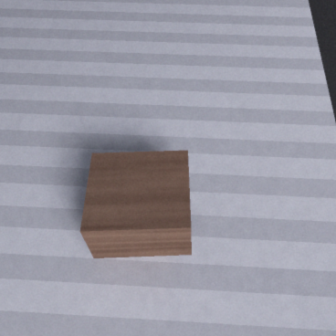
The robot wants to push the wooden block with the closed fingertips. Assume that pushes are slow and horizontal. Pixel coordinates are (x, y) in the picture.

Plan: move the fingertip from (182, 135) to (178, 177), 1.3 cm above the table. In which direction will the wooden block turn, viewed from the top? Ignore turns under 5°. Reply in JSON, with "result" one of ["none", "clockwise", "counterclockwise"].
{"result": "clockwise"}
